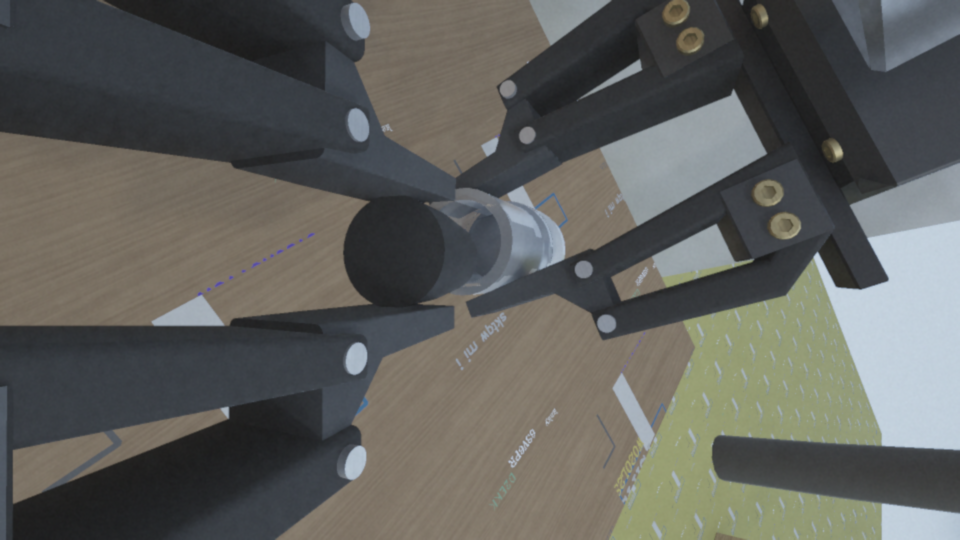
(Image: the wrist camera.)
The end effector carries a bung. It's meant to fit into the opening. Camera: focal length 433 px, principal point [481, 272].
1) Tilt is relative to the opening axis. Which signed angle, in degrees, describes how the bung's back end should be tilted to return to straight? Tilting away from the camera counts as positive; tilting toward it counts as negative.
+6°

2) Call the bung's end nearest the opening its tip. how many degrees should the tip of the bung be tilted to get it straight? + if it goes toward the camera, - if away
+6°

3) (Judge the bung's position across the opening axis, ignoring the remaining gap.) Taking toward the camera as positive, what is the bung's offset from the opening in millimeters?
-2.4 mm

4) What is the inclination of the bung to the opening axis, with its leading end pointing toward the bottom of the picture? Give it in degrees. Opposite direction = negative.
1

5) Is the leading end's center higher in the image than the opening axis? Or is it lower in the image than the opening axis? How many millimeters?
lower, 4.8 mm

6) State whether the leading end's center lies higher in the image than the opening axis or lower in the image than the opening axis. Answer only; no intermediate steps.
lower
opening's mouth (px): [461, 241]
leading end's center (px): [444, 257]
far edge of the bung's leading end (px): [413, 253]
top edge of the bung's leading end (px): [448, 222]
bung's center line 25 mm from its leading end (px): [400, 252]
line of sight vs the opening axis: 27°
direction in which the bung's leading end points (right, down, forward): [0.31, 0.01, 0.95]
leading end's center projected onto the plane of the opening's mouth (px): [452, 257]
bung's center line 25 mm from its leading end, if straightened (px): [390, 253]
